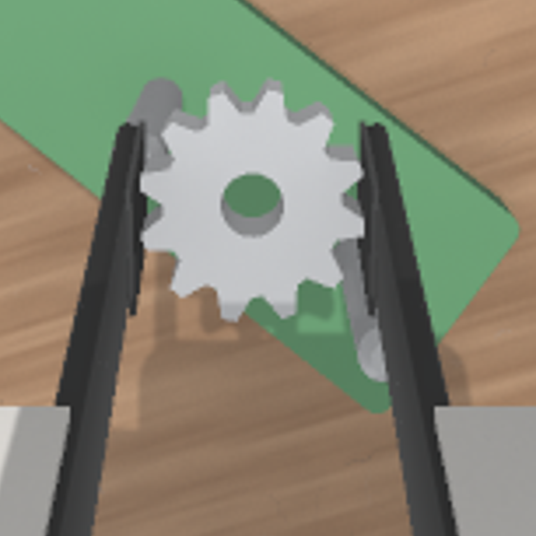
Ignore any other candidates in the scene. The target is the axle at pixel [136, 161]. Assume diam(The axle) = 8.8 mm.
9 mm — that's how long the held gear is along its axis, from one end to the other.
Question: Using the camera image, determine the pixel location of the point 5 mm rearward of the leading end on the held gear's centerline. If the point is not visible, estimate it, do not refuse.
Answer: (252, 197)
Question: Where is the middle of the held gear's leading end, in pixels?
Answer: (252, 187)
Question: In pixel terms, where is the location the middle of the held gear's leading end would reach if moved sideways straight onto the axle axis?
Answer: (135, 165)
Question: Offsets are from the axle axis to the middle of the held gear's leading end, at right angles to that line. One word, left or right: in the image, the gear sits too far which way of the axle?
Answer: right
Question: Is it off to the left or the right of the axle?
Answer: right
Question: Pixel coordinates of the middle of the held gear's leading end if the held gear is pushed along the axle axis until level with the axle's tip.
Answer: (252, 183)
